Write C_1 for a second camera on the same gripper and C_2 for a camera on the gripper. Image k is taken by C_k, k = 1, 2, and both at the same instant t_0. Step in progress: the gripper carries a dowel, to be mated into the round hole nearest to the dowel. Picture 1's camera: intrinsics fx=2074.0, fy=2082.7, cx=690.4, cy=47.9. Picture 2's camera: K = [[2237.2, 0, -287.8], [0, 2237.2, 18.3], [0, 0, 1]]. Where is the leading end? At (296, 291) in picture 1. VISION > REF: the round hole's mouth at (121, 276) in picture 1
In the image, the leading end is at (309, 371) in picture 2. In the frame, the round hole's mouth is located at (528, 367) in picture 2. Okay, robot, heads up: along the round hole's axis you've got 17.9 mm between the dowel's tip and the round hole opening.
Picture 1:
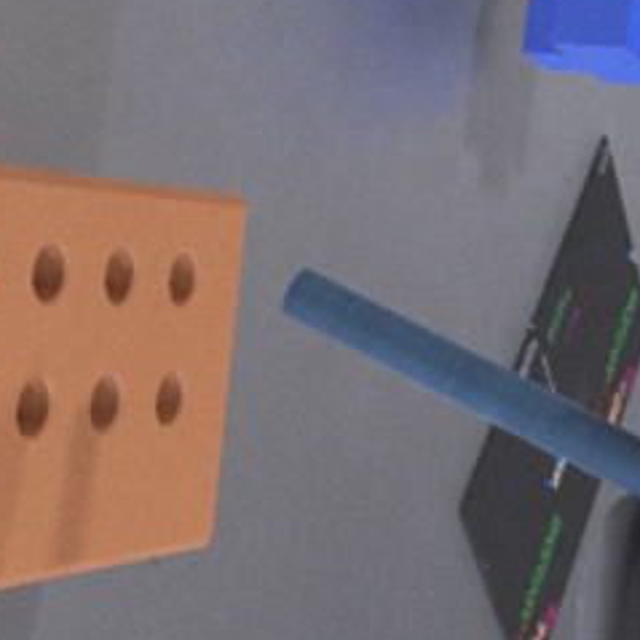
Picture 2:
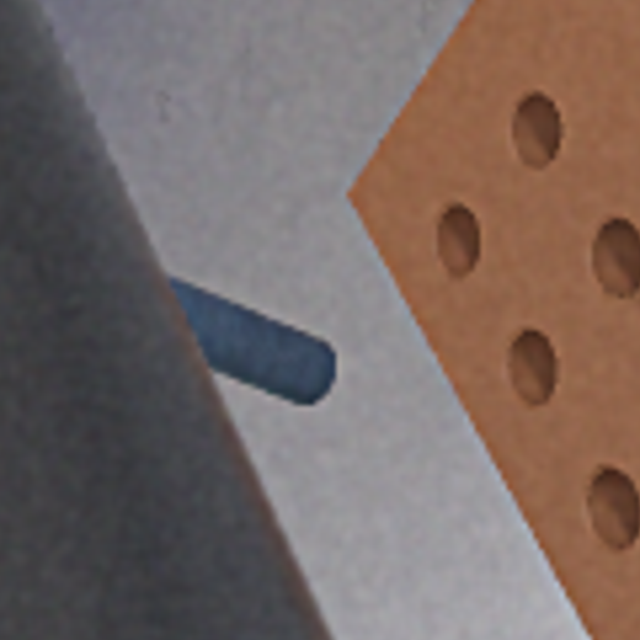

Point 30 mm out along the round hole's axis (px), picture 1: (419, 303)
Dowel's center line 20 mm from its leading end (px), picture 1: (487, 388)
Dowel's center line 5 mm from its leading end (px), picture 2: (257, 350)
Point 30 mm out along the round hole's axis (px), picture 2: (151, 373)
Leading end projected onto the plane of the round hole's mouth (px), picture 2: (528, 368)
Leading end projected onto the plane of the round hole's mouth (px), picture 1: (121, 275)
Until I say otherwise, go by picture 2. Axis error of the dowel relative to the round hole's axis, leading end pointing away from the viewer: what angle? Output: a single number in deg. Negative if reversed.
13.7
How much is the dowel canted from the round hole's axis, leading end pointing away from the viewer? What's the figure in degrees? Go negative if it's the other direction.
13.7
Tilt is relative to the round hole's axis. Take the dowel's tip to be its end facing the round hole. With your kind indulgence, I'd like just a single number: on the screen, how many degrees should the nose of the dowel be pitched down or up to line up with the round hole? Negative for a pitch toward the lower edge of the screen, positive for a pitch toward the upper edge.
+16.7°
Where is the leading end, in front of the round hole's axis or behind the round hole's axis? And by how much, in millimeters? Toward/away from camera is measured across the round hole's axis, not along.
0 mm
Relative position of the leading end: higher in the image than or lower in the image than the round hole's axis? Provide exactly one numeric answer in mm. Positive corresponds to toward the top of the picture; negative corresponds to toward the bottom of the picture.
0
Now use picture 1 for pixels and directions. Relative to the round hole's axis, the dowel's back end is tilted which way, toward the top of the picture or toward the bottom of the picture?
Down
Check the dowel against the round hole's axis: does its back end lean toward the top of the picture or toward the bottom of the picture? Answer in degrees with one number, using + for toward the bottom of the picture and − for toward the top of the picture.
20.6
